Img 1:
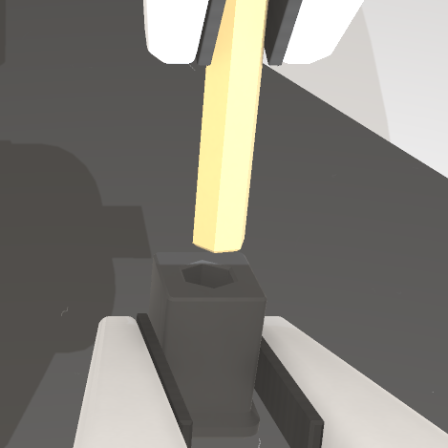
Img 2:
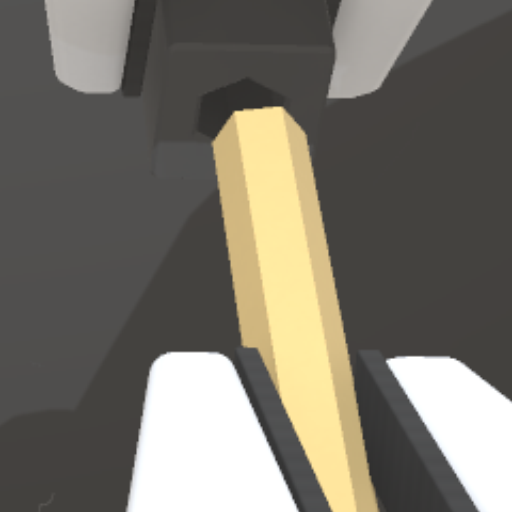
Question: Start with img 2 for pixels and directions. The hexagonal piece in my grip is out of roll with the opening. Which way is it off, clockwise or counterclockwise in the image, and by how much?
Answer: Clockwise, by 21°.

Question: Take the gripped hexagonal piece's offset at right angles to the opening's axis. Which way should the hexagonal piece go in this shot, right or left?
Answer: It should go left.

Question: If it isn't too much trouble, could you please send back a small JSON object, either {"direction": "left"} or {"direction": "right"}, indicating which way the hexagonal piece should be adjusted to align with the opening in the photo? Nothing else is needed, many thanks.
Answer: {"direction": "left"}

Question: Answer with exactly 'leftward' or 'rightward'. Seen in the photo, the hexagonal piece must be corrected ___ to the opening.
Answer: leftward

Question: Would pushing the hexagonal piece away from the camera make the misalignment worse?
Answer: No

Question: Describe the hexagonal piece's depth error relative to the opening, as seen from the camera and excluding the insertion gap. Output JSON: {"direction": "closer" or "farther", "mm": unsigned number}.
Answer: {"direction": "closer", "mm": 4}
